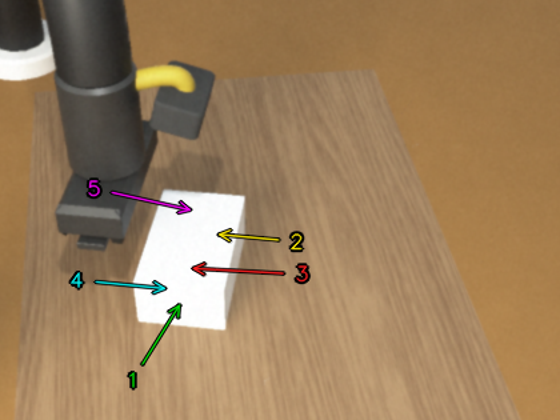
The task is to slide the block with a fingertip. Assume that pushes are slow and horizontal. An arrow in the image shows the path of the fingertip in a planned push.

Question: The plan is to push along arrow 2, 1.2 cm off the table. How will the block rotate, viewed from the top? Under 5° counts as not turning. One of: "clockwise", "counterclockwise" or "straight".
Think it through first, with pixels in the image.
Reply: The push goes from (278, 239) to (219, 234).
In the image, it goes mostly left.
The center of mass is at (193, 256). Projected to the push's height, it's at (193, 264).
The push's line passes above the center of mass.
Pushing left, above the center of mass, turns it counterclockwise.
Answer: counterclockwise
